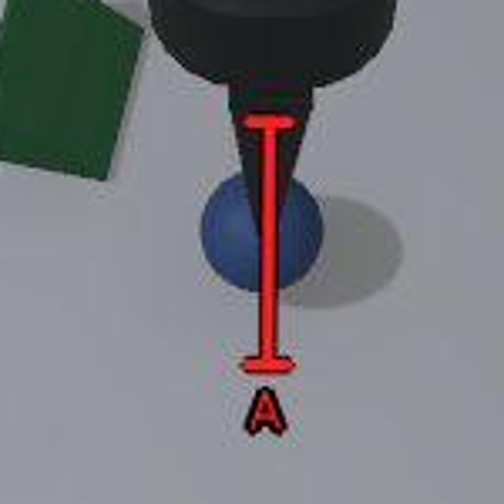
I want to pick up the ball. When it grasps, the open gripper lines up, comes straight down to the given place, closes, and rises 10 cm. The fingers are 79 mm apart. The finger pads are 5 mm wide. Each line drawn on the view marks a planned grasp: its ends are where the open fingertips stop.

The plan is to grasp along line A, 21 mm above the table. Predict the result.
It's held firmly, and lifts cleanly.
